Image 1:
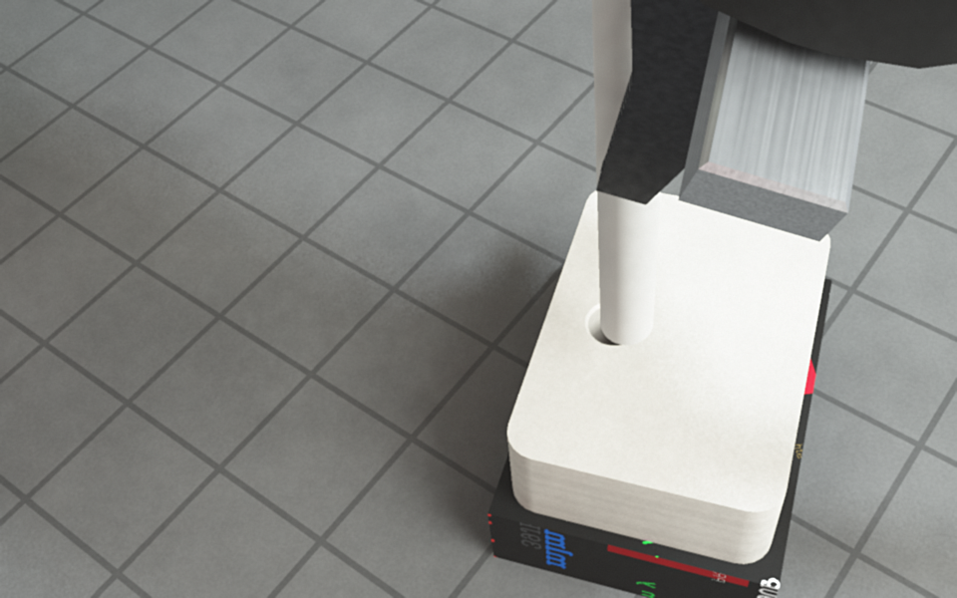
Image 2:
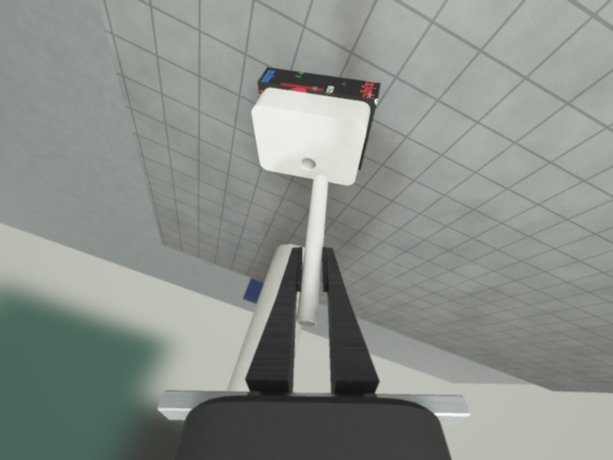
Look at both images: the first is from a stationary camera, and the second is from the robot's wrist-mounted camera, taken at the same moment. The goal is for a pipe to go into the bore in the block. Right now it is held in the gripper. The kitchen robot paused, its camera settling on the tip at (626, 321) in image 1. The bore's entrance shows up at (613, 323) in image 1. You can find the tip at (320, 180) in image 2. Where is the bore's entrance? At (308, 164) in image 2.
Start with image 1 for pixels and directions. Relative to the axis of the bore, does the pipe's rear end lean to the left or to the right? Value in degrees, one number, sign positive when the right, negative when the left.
-1.0
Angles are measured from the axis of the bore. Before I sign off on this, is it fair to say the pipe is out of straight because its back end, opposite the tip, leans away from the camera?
No
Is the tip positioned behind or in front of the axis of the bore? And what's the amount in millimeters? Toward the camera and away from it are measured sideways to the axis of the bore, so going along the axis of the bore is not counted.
14.3 mm in front
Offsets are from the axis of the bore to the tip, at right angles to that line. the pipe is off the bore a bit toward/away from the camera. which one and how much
toward, 14.3 mm
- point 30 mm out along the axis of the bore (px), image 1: (616, 230)
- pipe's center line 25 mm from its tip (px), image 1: (627, 252)
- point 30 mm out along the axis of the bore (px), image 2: (298, 193)
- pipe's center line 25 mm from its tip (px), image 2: (317, 208)
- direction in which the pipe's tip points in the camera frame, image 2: [0.10, -0.82, 0.57]
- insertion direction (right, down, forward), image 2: [0.24, -0.80, 0.55]
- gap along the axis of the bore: 19.8 mm
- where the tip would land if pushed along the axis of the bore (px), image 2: (326, 161)
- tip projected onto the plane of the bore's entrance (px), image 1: (623, 379)
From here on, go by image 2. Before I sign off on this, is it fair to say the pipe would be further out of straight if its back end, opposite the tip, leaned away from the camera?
No
